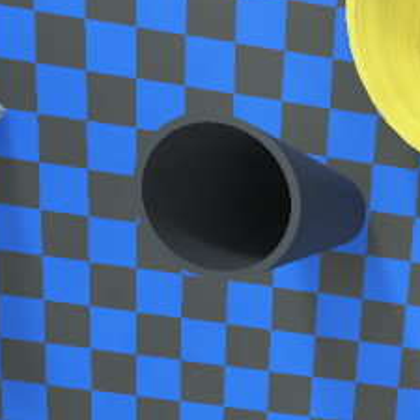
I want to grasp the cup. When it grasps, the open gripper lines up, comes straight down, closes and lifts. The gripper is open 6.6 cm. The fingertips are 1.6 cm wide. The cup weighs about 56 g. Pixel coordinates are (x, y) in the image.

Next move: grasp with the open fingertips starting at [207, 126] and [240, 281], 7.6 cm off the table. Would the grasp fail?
No
